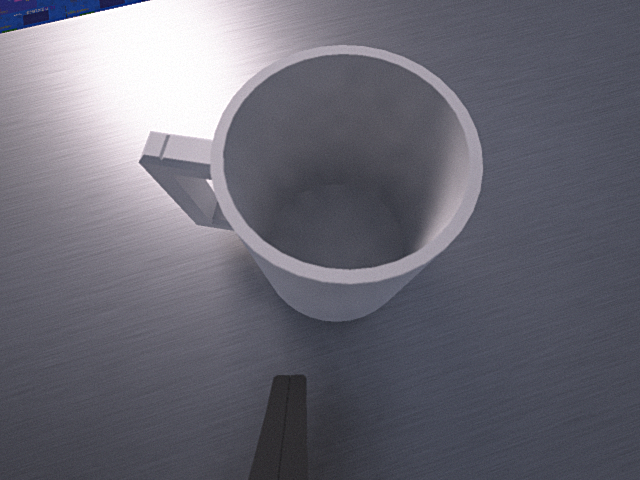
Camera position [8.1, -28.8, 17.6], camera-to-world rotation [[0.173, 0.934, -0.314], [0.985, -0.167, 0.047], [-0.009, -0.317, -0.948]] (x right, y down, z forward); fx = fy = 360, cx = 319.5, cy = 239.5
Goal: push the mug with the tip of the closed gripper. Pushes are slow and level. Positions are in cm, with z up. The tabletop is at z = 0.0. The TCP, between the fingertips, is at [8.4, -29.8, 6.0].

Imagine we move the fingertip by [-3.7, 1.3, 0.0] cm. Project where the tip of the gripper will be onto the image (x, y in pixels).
[313, 255]

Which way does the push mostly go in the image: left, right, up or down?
up

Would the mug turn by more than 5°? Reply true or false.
false
